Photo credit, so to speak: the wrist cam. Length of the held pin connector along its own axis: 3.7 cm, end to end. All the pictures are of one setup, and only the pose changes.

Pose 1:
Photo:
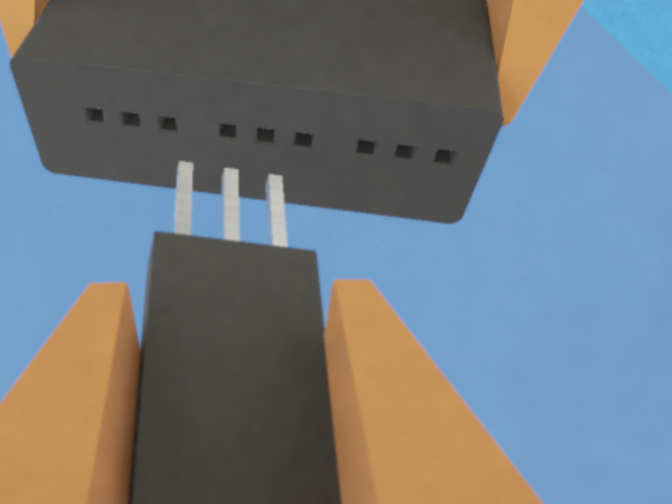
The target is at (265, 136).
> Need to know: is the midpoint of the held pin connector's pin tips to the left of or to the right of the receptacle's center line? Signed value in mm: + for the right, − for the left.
-3.2
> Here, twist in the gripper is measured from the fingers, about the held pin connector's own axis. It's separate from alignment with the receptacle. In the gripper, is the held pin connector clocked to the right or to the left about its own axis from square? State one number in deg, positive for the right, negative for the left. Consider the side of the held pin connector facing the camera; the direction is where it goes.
12.7
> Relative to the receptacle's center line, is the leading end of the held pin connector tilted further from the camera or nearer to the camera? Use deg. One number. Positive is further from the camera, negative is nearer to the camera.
-1.1
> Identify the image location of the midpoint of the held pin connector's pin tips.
(230, 173)
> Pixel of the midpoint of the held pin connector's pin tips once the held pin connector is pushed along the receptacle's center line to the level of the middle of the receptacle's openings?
(249, 97)
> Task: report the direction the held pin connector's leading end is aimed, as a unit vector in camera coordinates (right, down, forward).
[-0.02, -0.81, 0.58]

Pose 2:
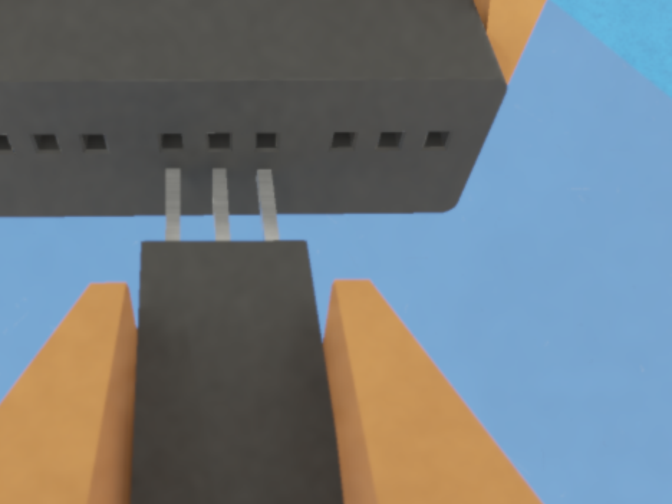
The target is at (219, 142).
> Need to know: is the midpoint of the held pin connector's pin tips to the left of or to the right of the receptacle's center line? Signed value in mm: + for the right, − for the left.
-0.1
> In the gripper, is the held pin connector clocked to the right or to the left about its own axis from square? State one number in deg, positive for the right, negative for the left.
3.9
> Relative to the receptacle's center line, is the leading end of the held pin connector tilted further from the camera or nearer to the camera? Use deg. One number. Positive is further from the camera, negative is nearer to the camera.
0.1
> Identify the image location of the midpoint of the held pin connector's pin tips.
(218, 173)
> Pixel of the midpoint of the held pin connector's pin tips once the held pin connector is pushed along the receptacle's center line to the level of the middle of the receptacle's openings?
(218, 170)
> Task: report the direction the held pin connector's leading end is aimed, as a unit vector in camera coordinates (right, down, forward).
[-0.07, -0.81, 0.58]

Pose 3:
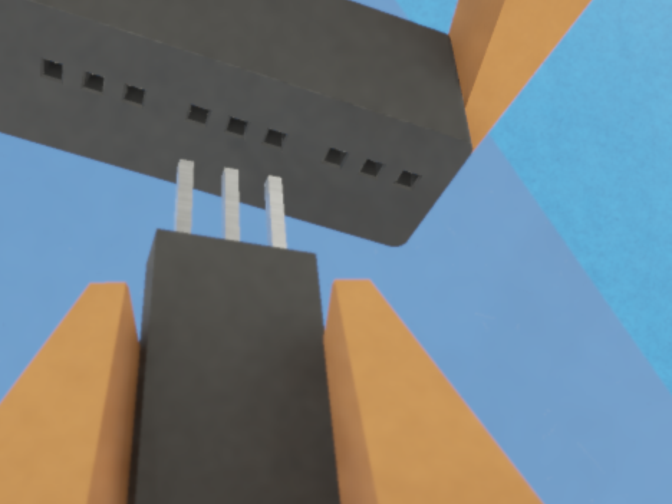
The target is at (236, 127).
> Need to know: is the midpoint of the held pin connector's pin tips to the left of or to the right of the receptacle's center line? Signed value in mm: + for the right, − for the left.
0.3
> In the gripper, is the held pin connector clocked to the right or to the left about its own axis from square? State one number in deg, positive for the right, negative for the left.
15.8
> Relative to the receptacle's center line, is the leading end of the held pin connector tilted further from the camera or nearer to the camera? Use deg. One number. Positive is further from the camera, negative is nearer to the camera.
-5.2
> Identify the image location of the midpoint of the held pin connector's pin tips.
(229, 173)
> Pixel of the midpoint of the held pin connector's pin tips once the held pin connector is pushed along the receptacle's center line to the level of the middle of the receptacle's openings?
(241, 114)
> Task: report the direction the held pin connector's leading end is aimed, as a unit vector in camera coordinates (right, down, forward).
[-0.02, -0.81, 0.58]
